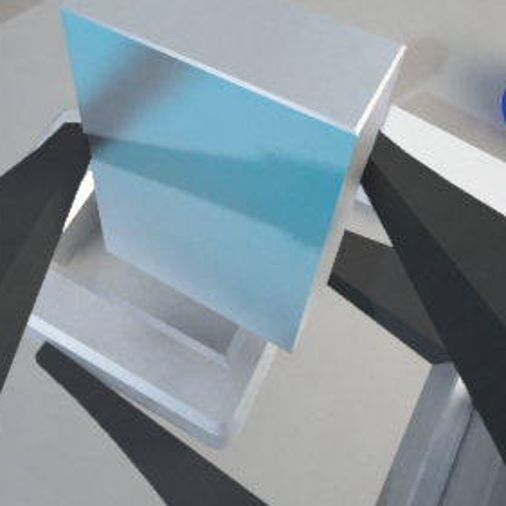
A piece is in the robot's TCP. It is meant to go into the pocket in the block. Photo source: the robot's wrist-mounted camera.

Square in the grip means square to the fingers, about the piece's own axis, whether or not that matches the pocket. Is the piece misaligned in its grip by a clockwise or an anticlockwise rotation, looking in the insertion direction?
Clockwise

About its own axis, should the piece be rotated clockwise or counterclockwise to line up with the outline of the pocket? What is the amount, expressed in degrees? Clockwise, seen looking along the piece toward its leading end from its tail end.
2° counterclockwise

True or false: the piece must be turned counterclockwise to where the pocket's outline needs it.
True

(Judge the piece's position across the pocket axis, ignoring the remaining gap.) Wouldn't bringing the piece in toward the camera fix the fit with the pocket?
No

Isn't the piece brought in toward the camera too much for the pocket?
Yes

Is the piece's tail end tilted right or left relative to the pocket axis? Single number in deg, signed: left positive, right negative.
-1

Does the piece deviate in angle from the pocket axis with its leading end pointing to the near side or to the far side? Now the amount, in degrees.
7° to the near side

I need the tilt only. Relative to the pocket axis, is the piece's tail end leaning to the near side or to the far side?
far side

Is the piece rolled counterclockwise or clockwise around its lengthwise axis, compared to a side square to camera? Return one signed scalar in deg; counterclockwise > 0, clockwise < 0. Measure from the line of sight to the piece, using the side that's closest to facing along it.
-27
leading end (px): [214, 267]
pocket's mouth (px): [156, 257]
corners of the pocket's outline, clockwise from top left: [98, 174], [271, 261], [224, 353], [43, 252]
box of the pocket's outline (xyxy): [43, 174, 271, 353]
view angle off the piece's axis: 28°
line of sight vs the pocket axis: 21°
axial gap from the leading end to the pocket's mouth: 19.4 mm
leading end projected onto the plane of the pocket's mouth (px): [212, 304]
